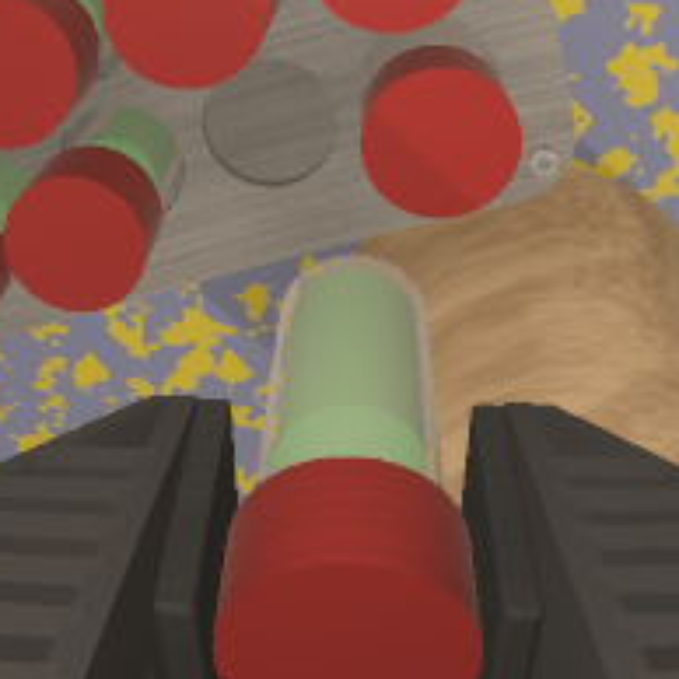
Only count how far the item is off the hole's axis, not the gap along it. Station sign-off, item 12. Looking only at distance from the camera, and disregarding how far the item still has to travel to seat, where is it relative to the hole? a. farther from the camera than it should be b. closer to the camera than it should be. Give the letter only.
a
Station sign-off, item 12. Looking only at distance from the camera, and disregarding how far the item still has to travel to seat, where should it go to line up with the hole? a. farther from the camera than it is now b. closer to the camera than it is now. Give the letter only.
b
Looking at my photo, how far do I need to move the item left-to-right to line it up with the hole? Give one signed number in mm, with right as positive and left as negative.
-13.0 mm
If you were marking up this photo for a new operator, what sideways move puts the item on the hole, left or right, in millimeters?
Left, 13.0 mm
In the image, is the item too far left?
No
